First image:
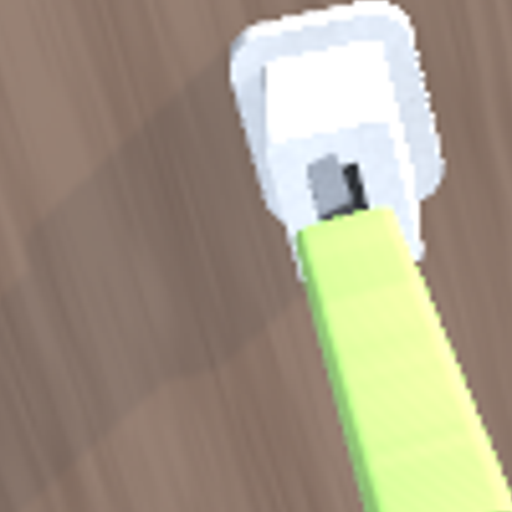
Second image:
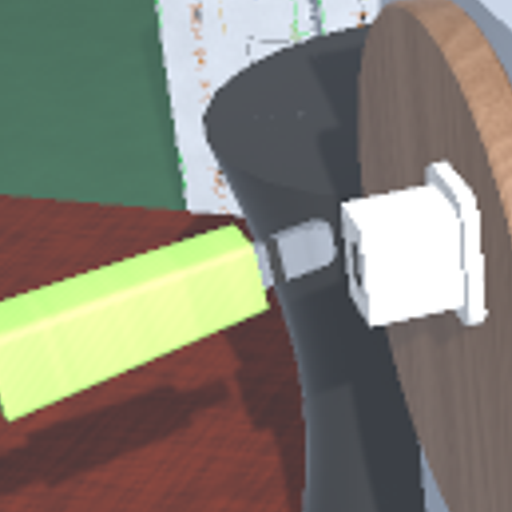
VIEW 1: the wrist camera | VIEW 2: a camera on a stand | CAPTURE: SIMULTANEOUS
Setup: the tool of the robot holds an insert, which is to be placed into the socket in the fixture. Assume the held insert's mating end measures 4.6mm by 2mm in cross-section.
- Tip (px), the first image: [324, 179]
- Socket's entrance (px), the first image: [344, 202]
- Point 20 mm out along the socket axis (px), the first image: [362, 396]
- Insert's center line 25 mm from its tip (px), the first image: [415, 450]
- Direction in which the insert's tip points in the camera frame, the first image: [-0.23, -0.63, 0.74]
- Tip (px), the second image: [330, 236]
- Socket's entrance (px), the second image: [356, 265]
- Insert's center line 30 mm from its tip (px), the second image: [44, 345]
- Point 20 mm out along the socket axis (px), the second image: [159, 306]
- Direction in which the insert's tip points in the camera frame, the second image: [0.89, -0.37, 0.26]
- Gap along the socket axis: 2.2 mm
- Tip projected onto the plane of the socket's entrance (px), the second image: [351, 232]
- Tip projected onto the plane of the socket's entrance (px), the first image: [322, 159]
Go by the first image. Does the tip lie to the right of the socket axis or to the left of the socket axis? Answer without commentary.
Left
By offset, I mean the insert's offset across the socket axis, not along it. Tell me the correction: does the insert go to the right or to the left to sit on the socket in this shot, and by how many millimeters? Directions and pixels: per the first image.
To the right, 1.1 millimeters
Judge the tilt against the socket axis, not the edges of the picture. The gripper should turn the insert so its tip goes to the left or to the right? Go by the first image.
So the tip goes to the right.
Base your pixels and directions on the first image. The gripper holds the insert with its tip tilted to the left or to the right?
The tip is tilted to the left.
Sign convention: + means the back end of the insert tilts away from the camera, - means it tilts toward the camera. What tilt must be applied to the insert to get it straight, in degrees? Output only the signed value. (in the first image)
-5
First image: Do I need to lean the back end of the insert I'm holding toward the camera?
Yes.
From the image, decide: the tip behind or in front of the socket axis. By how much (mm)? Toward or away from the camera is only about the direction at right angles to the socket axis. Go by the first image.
In front, 3.2 mm
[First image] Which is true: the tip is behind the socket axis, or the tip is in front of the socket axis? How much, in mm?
In front, 3.2 mm
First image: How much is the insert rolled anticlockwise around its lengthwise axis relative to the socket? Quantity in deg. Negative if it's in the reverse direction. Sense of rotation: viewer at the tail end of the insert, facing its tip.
-2
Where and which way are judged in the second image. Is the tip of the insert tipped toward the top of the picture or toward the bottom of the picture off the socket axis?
Up
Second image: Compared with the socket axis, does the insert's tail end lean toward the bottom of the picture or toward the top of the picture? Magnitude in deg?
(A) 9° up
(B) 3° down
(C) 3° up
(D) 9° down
D
